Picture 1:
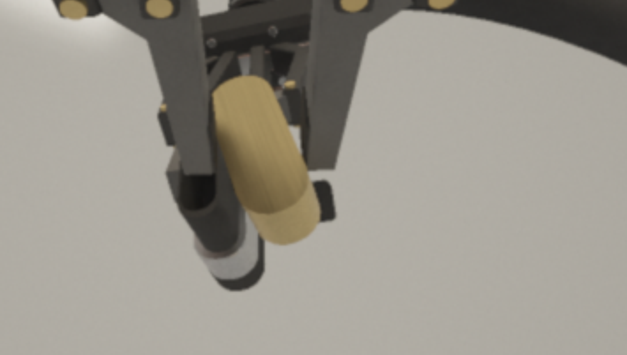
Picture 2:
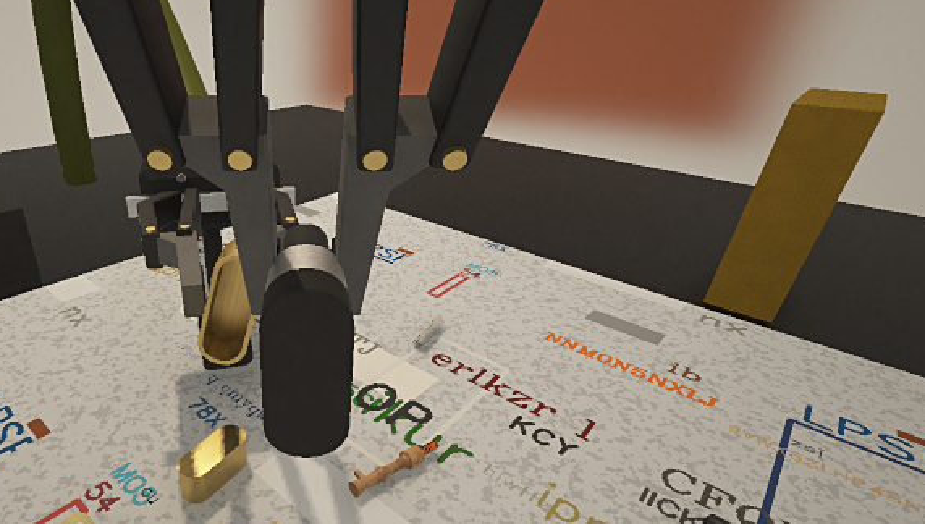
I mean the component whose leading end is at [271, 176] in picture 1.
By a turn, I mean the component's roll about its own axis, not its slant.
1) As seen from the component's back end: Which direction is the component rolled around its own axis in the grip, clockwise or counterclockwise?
counterclockwise
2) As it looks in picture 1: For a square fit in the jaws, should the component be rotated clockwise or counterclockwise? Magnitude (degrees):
16° clockwise
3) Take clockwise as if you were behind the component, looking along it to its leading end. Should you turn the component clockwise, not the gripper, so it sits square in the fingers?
yes
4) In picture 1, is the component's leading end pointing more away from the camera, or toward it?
away
